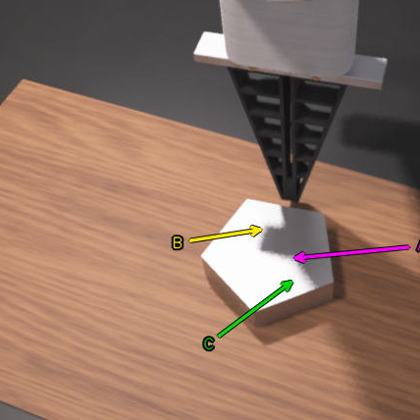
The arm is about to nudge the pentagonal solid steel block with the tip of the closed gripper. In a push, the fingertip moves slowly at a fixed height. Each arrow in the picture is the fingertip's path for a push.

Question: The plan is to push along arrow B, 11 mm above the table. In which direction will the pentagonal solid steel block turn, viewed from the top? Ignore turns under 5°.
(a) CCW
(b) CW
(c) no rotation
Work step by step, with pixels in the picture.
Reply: The push goes from (190, 240) to (259, 229).
In the picture, it goes mostly right.
The center of mass is at (272, 259).
The push's line passes above the center of mass.
Pushing right, above the center of mass, turns it clockwise.
Answer: b
